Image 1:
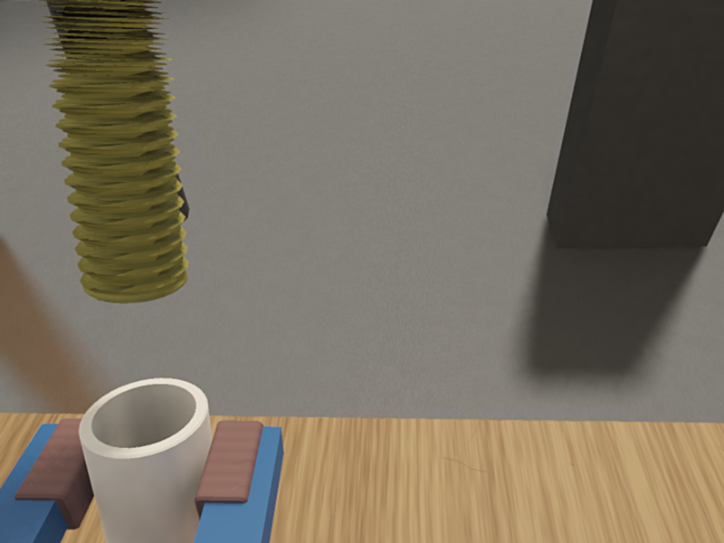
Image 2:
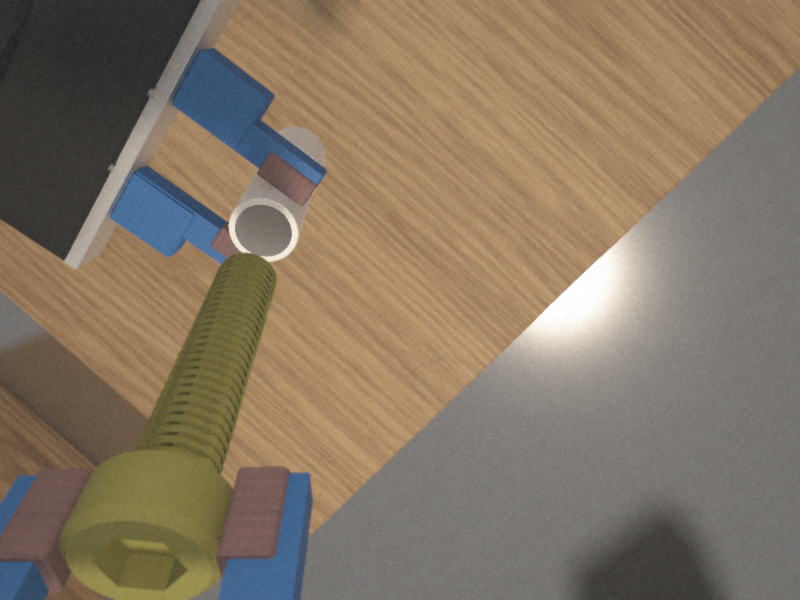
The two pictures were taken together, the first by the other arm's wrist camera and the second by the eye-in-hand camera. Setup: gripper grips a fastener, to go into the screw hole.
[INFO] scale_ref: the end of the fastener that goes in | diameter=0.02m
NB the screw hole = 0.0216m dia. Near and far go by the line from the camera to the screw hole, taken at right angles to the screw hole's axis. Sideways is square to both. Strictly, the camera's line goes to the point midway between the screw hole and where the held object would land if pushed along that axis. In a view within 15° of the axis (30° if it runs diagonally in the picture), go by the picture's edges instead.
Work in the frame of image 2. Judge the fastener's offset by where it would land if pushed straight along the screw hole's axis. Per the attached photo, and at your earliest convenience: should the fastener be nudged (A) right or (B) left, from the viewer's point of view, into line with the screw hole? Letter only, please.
B
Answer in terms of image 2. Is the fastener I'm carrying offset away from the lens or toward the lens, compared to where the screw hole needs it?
It's offset away from the lens.
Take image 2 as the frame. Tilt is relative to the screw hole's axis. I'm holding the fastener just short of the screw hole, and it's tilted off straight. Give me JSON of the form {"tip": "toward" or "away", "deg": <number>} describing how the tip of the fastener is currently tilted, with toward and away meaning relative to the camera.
{"tip": "toward", "deg": 2.2}
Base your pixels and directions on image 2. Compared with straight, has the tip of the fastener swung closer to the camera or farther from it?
closer
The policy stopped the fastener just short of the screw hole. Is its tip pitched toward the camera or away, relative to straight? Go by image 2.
Its tip is pitched toward the camera.
